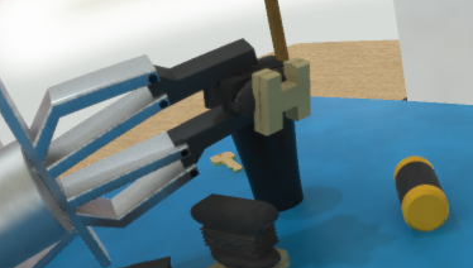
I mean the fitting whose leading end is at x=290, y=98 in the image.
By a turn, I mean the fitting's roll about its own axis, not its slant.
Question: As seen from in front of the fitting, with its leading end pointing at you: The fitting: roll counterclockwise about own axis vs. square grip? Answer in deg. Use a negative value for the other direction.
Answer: -16
